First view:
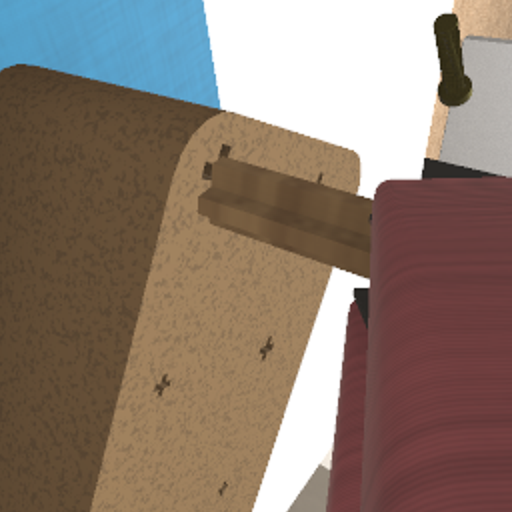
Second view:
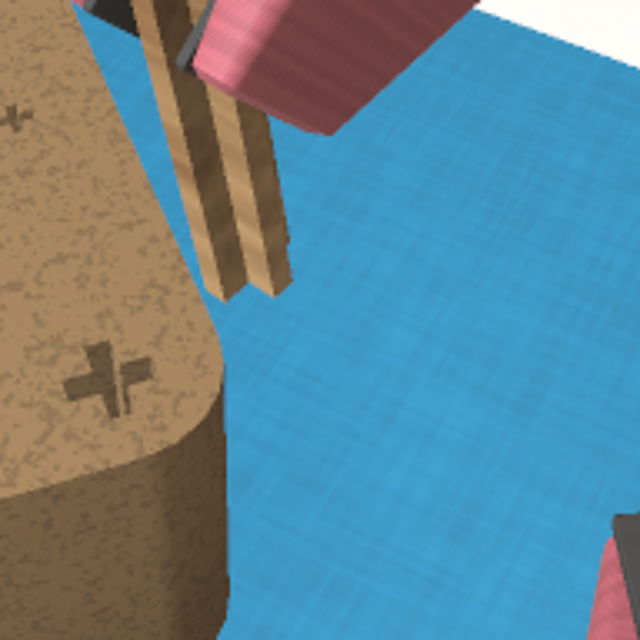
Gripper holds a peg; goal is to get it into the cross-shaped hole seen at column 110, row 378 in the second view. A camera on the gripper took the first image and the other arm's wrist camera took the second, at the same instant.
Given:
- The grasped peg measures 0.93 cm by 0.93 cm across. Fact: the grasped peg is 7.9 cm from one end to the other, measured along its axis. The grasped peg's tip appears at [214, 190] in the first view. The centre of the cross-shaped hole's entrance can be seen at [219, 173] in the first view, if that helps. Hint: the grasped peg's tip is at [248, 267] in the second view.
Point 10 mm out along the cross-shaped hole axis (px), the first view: [270, 188]
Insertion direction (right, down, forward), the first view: [-0.76, -0.34, 0.55]
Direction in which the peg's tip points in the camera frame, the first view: [-0.84, -0.33, 0.44]
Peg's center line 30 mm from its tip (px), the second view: [201, 46]
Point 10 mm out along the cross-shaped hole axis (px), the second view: [102, 318]
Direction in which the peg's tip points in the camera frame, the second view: [0.12, 0.66, 0.74]
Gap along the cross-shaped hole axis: 10.0 mm
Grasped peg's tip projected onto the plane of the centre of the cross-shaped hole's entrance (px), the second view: [248, 329]
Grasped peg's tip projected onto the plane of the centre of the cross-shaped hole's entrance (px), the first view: [160, 172]

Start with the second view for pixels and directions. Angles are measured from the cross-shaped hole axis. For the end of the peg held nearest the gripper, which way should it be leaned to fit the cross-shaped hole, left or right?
right

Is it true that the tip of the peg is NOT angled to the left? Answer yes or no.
yes

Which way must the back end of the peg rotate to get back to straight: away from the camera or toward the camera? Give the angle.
Away from the camera, 2°

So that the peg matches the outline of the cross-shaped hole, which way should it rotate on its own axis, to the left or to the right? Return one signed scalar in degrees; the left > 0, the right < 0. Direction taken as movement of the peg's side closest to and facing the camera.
26

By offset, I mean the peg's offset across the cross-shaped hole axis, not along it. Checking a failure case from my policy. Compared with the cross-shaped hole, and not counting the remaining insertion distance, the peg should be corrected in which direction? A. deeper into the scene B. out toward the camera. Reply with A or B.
B

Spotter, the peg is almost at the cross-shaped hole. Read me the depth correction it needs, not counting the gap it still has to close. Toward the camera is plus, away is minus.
+5.2 mm

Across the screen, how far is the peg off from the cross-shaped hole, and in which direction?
14.3 mm to the right
